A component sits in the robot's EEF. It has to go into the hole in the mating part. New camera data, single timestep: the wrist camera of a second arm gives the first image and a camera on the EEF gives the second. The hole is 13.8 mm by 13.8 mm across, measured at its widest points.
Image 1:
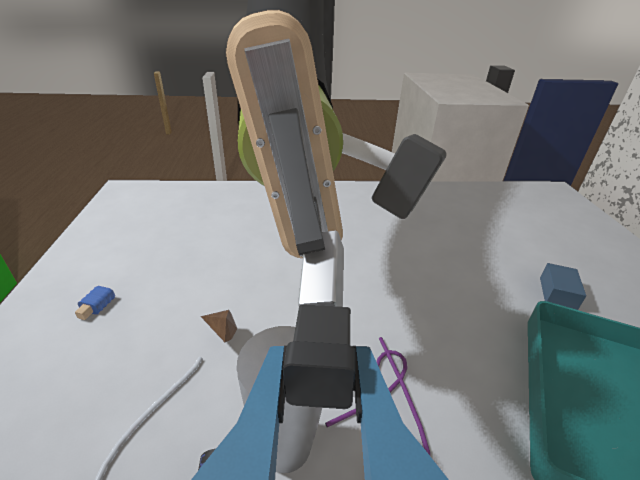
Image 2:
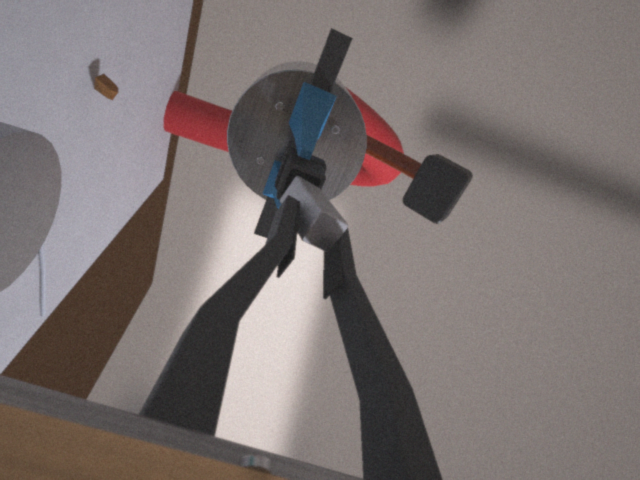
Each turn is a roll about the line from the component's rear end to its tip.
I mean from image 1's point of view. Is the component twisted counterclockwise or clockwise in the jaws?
counterclockwise
